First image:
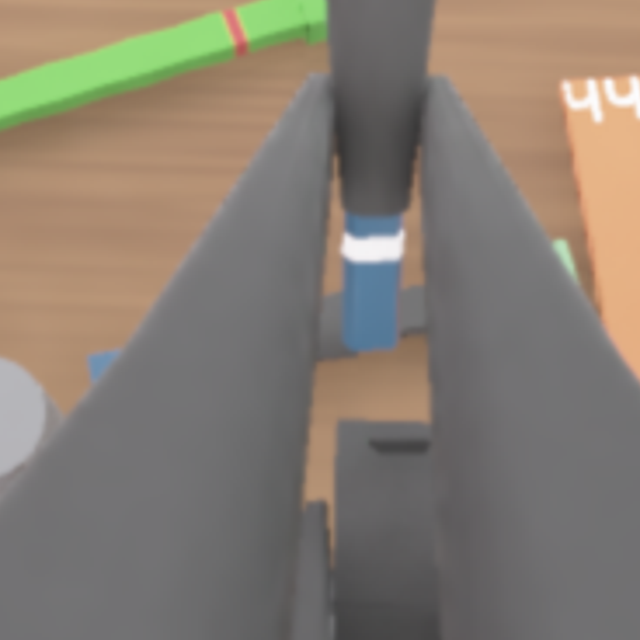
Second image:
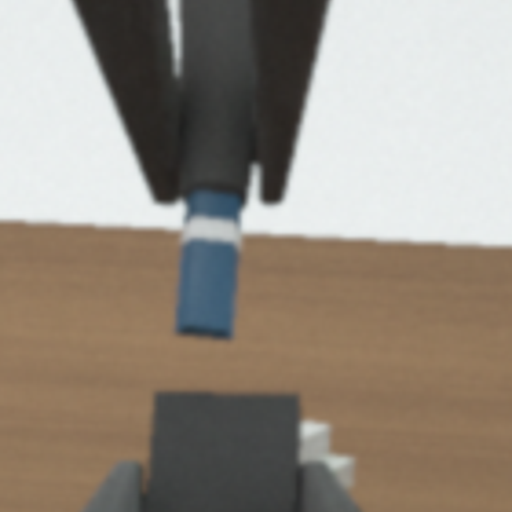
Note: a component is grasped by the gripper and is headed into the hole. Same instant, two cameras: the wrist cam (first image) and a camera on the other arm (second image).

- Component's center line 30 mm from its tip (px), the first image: (378, 74)
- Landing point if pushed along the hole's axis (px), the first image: (370, 433)
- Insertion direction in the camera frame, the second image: [-0.09, 0.94, -0.34]
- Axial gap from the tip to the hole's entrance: 11 mm
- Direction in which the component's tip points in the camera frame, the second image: [-0.09, 0.94, -0.34]
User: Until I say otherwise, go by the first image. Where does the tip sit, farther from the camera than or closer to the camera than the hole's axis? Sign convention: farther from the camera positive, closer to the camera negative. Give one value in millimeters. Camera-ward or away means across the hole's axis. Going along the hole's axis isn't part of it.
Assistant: 2
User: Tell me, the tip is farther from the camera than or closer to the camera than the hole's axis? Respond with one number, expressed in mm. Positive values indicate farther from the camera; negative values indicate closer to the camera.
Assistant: 2
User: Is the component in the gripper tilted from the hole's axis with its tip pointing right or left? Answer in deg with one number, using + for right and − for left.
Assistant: 0
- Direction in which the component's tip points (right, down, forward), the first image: [0.01, 0.92, 0.40]
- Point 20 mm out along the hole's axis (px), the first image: (405, 276)
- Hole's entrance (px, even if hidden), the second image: (229, 417)
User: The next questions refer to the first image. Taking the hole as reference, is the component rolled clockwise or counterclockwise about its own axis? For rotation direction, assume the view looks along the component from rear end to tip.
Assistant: Counterclockwise
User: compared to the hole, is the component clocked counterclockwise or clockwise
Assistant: counterclockwise
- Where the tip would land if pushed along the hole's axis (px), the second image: (197, 427)
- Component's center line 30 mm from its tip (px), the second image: (222, 91)
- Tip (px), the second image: (204, 332)
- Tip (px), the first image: (372, 345)
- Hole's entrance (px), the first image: (400, 445)
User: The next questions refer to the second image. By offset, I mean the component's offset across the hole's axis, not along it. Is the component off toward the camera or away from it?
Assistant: away
